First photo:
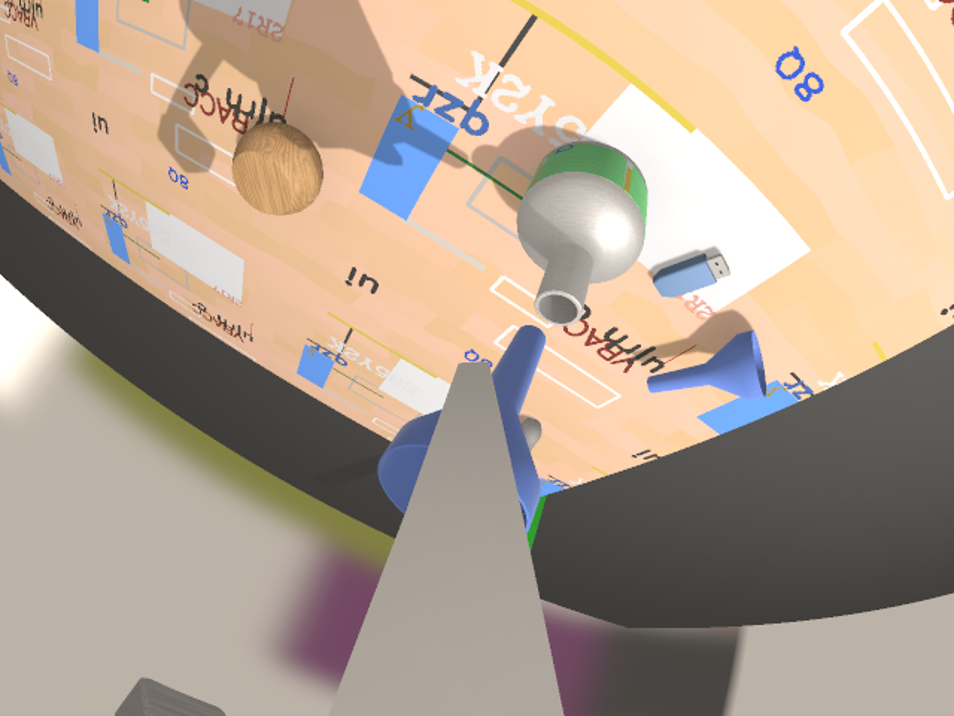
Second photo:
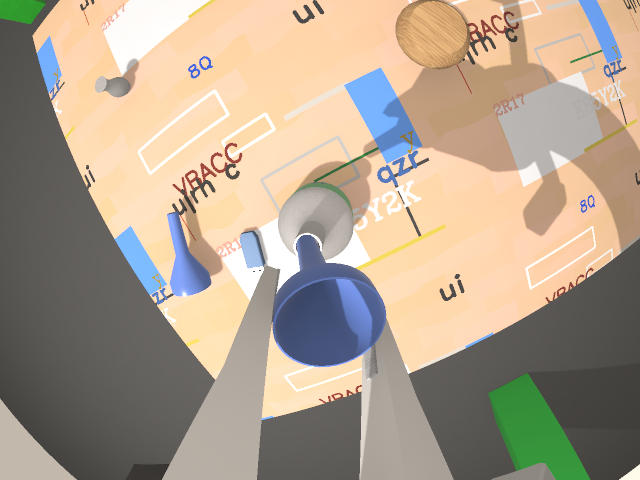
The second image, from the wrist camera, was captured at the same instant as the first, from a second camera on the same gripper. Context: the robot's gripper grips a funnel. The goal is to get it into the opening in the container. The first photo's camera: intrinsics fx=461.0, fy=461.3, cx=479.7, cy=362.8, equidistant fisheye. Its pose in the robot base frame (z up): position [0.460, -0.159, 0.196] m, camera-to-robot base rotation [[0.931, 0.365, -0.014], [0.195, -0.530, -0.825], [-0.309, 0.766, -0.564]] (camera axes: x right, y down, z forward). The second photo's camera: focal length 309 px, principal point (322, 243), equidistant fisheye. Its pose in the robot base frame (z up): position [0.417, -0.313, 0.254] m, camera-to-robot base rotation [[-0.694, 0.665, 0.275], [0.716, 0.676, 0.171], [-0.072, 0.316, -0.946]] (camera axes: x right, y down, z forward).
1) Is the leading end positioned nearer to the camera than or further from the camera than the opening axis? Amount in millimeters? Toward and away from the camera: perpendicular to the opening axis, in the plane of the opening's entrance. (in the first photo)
Further, 4 mm
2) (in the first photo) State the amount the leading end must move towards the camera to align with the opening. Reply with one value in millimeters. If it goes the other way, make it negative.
+4
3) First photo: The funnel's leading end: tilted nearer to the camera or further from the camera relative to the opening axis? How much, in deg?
Further, 14 degrees
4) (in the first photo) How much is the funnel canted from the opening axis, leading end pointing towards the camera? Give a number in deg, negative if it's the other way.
-14
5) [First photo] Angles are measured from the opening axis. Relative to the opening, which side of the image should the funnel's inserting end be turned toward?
Left
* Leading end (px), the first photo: (531, 338)
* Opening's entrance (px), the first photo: (557, 309)
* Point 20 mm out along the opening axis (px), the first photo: (546, 348)
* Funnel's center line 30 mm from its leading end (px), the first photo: (506, 389)
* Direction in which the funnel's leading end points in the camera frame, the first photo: [0.35, -0.59, 0.73]
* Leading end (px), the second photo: (306, 243)
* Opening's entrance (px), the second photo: (307, 247)
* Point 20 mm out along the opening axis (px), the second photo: (303, 258)
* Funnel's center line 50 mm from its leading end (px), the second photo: (319, 289)
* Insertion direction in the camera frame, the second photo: [0.07, -0.32, 0.95]
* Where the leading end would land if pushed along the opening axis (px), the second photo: (309, 236)
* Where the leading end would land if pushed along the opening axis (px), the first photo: (540, 310)
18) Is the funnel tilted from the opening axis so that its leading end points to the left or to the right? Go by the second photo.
Left
